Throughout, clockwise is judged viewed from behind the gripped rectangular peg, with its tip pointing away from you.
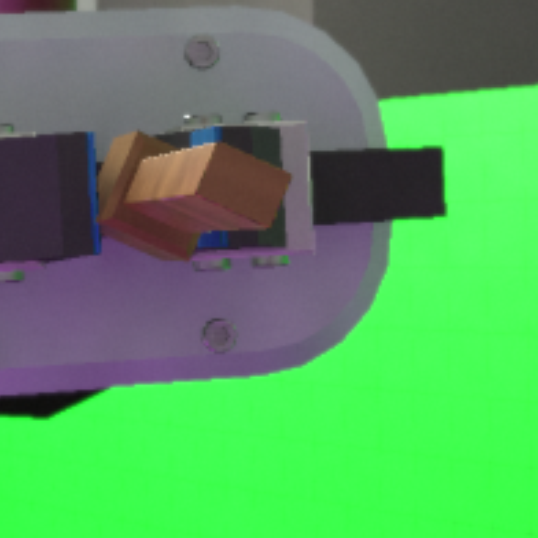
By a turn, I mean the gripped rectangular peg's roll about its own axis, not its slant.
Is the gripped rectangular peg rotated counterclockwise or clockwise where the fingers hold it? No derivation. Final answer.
counterclockwise

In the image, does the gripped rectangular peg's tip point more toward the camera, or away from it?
toward
